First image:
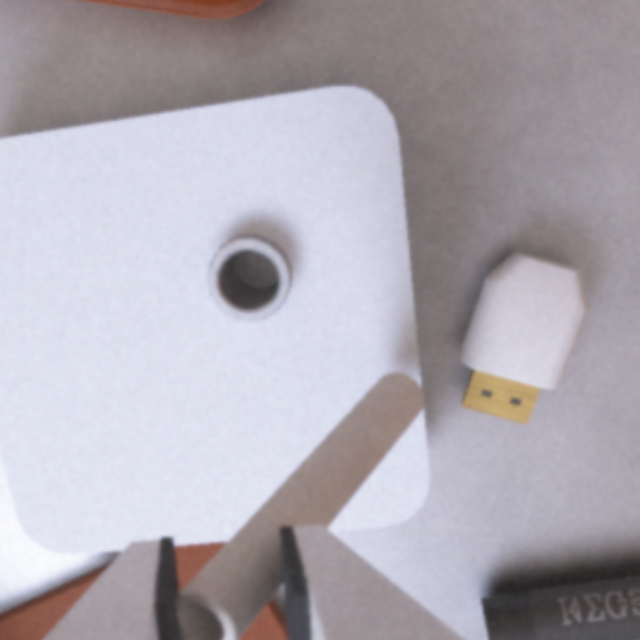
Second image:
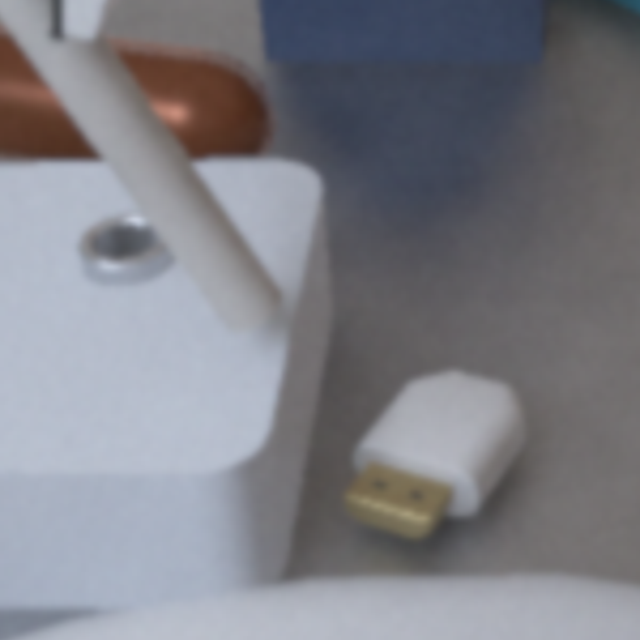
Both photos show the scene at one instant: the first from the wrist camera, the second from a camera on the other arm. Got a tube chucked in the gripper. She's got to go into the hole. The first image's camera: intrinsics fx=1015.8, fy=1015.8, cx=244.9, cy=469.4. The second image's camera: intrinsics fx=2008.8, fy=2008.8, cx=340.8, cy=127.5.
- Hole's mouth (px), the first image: [248, 280]
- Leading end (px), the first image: [398, 397]
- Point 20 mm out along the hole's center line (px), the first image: [235, 303]
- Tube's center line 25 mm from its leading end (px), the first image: [344, 459]
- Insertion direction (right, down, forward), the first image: [0.11, -0.36, 0.93]
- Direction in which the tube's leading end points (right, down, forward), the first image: [0.47, -0.46, 0.75]
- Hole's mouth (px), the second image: [125, 238]
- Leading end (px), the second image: [253, 308]
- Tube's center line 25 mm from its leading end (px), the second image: [166, 187]
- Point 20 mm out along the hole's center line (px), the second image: [108, 131]
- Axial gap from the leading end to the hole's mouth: 3 mm
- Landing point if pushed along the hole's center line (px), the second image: [255, 326]
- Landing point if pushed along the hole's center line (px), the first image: [398, 391]
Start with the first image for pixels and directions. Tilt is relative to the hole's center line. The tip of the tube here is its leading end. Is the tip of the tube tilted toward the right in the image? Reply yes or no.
yes
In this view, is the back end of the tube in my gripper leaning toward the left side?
Yes
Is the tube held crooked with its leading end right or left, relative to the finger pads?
Right
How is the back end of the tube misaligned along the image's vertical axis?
Tilted down
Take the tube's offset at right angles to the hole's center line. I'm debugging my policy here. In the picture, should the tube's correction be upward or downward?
Upward
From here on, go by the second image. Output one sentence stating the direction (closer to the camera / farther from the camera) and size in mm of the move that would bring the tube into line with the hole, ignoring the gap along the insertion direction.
Move it 29 mm farther from the camera.
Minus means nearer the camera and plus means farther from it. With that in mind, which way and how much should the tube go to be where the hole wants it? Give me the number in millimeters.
+29 mm
